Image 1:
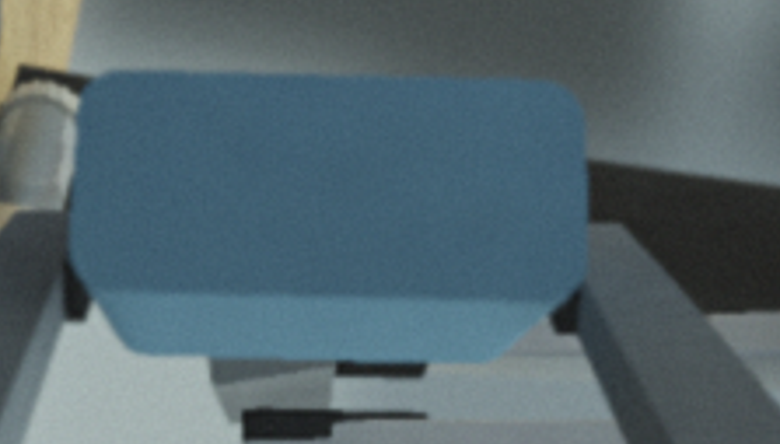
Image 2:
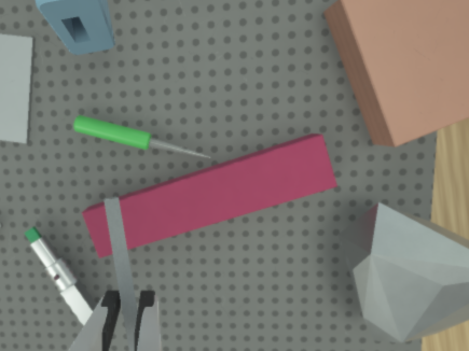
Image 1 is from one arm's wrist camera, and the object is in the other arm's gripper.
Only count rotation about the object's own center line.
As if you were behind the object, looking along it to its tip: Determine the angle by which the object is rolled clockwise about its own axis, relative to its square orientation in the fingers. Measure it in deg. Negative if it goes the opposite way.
10
